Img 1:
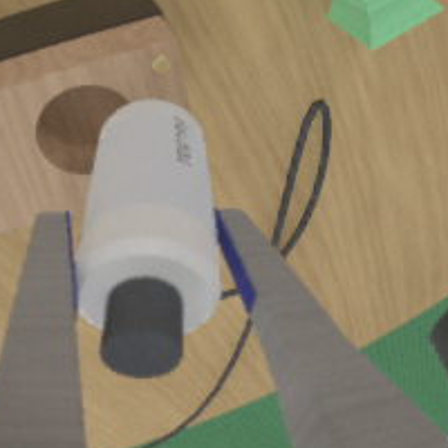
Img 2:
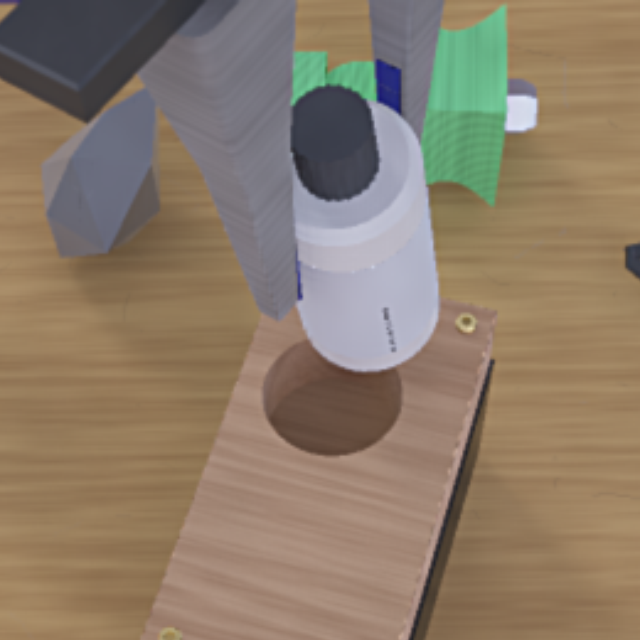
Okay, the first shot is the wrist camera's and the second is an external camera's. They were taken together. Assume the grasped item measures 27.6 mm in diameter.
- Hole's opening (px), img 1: (87,132)
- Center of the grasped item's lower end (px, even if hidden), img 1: (151,143)
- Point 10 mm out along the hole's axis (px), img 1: (91,151)
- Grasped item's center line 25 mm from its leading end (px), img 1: (150,200)
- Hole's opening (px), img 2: (332,394)
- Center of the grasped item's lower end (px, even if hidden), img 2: (371,311)
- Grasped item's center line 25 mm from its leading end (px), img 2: (358,252)
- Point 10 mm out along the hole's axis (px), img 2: (332,367)
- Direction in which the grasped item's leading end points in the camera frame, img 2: [0.13, 0.25, 0.96]
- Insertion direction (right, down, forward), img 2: [0.01, 0.41, 0.91]
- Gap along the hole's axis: 9 mm
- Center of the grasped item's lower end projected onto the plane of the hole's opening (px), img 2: (370,335)
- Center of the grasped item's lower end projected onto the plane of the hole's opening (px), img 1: (145,127)
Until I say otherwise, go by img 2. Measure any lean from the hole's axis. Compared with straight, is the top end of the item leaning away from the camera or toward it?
Toward
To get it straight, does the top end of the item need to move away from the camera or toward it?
Away
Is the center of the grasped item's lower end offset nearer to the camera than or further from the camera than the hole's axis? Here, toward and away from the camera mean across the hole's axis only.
Further
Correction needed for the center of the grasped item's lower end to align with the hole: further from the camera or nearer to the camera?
Nearer
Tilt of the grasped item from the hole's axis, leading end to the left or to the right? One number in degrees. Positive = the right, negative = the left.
6.6
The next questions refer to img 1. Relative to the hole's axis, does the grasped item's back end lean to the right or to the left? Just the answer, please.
Left
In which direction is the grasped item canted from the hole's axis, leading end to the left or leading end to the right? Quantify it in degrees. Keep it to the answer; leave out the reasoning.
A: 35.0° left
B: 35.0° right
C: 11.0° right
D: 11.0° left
C
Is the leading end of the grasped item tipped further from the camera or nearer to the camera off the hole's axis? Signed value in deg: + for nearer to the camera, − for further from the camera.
-3.8
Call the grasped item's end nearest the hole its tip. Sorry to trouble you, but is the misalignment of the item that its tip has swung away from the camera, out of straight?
Yes
